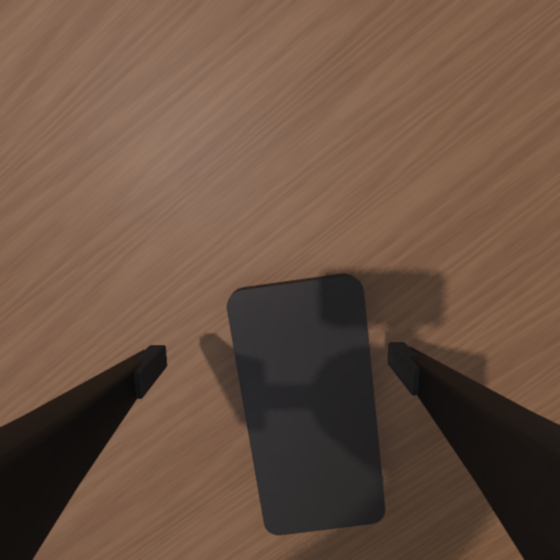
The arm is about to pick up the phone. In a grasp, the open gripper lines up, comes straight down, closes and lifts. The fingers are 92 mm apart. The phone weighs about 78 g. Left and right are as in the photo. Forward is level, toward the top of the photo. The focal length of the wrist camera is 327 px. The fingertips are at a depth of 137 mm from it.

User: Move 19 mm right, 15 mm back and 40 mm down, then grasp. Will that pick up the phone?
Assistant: Yes
